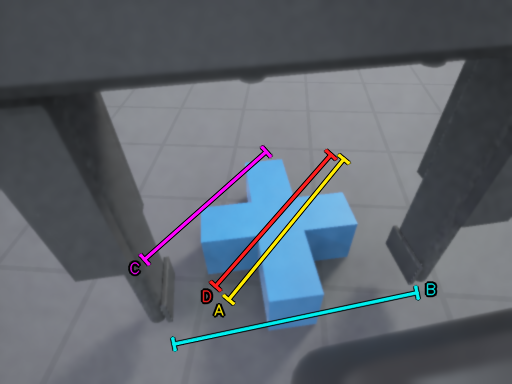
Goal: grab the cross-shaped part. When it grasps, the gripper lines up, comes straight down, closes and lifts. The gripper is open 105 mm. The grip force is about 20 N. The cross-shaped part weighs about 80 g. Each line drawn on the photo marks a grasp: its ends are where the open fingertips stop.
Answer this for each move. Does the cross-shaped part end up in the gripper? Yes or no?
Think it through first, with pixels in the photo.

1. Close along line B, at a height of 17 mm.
Open fingertips: [173, 344] and [417, 292]
Way in: clear.
The fingers overlap it by 10 mm from their tips.
Width at the pads: 21 mm
Once gripped, the pads press on it head-on.
Weight: about 80 g
Center of mass: [276, 232], 42 mm horizontally from the middle of where it's gripped
The pads can hold that.
Answer: Yes
